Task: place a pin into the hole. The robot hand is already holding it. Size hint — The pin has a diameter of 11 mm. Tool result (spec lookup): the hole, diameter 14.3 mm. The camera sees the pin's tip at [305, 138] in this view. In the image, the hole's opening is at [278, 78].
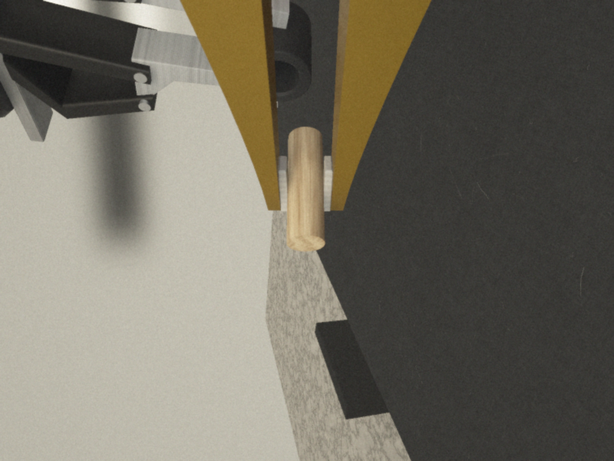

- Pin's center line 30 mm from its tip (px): [305, 220]
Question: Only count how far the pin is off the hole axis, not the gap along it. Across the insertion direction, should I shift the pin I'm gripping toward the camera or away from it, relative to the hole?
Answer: I should shift it toward the camera.
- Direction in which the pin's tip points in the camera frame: [0.00, -0.89, 0.45]
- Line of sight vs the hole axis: 44°
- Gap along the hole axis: 2.2 cm
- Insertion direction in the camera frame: [0.00, -0.89, 0.46]
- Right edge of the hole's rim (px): [299, 79]
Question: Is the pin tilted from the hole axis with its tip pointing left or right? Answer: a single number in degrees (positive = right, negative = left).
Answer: 0
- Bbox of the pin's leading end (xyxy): [288, 126, 322, 148]
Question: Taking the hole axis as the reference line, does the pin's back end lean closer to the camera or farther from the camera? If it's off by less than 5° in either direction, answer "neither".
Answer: neither
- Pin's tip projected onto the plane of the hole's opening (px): [305, 86]
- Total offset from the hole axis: 1.0 cm
